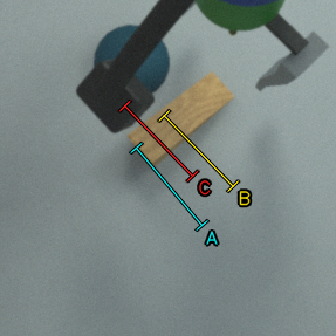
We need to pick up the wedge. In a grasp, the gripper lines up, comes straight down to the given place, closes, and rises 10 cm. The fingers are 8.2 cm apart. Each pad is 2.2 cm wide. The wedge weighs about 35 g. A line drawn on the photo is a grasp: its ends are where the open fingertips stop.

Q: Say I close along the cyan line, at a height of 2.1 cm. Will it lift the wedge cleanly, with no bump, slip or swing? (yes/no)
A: no
